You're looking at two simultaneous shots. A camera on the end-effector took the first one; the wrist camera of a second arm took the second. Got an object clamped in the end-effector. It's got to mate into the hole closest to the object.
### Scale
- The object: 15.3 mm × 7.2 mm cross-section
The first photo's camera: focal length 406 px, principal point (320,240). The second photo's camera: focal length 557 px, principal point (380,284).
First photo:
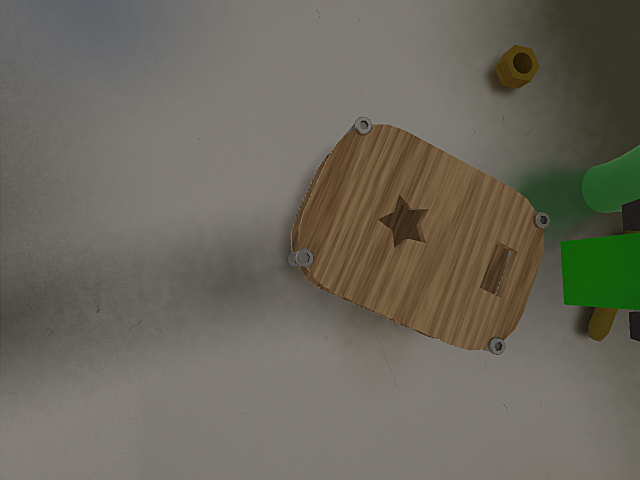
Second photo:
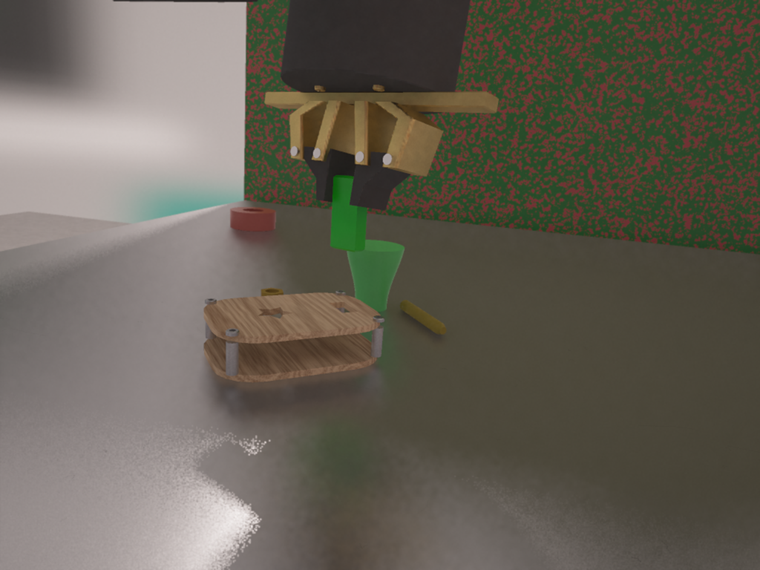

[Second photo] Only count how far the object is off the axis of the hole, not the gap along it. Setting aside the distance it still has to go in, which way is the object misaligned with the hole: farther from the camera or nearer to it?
Nearer
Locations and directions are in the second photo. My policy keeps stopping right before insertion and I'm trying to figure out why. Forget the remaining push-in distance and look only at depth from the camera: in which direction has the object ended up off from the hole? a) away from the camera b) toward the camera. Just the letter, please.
b
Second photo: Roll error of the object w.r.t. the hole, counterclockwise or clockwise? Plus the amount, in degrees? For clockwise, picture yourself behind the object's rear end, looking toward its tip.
24° counterclockwise
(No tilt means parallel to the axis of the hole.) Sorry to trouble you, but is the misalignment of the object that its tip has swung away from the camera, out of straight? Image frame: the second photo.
No
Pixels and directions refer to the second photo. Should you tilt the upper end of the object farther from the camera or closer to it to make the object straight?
closer
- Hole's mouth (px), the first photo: (499,269)
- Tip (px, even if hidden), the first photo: (571,272)
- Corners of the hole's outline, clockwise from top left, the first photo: (497,240), (517,251), (500,297), (479,287)
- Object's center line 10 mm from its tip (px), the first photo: (608,272)
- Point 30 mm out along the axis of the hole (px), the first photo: (576,270)
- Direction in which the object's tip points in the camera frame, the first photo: [-0.22, 0.09, 0.97]
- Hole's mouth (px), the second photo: (343,307)
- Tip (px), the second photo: (347,249)
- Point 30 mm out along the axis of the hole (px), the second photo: (347,246)
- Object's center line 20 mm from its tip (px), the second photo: (349,207)
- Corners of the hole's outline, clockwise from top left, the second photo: (329,302), (344,301), (357,311), (342,312)
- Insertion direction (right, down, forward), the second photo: [-0.08, 0.96, 0.26]
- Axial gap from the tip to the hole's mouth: 28.8 mm
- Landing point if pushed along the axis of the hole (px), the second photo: (343,307)
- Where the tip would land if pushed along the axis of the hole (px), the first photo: (498,271)
